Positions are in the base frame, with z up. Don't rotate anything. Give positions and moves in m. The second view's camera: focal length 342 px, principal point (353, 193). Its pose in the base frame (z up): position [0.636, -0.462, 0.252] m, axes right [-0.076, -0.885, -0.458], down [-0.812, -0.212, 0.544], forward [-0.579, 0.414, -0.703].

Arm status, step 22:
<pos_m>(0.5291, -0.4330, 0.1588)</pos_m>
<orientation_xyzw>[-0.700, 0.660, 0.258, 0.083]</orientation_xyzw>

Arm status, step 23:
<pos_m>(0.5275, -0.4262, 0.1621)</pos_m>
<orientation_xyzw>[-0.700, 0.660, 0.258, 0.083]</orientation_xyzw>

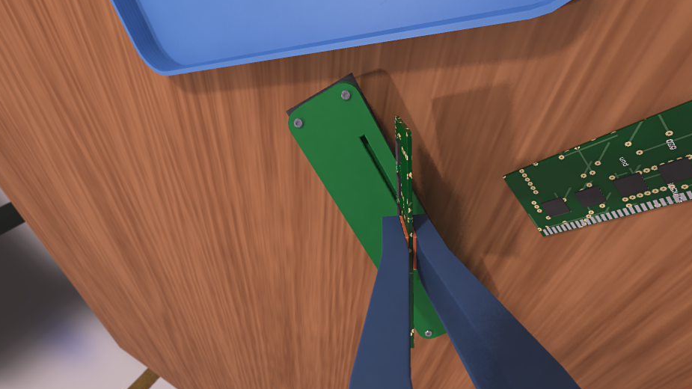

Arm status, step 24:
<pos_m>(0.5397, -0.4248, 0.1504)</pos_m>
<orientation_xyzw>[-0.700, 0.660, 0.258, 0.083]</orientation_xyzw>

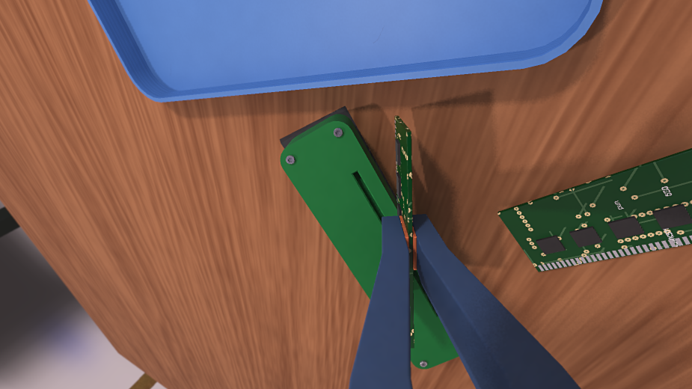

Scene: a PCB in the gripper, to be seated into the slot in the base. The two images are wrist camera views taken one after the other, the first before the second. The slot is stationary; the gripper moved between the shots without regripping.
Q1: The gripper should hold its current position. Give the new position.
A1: (0.5397, -0.4248, 0.1504)

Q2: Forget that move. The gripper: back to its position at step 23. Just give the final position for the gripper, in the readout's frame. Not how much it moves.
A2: (0.5275, -0.4262, 0.1621)
